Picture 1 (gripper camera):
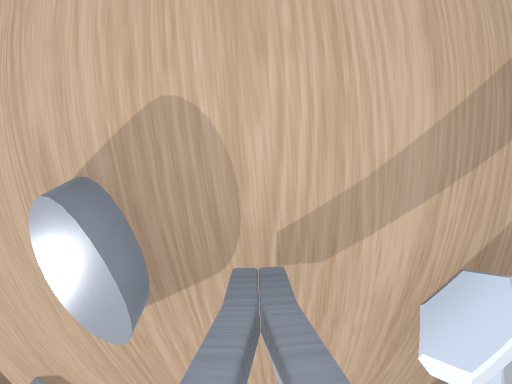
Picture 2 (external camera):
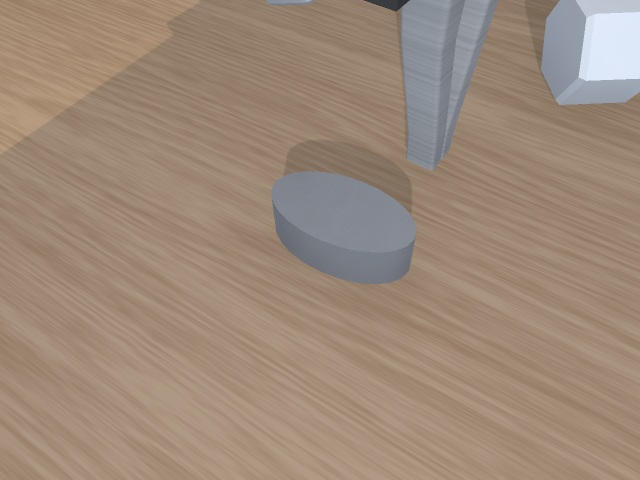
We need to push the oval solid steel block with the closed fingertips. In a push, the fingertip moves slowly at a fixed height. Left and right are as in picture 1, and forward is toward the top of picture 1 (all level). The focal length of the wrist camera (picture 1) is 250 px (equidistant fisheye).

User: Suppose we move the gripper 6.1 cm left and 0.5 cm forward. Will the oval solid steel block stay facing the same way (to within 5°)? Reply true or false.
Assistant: true

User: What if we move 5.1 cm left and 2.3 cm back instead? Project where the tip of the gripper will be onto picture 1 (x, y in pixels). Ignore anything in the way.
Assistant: (149, 316)

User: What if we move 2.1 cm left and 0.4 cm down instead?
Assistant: (205, 277)
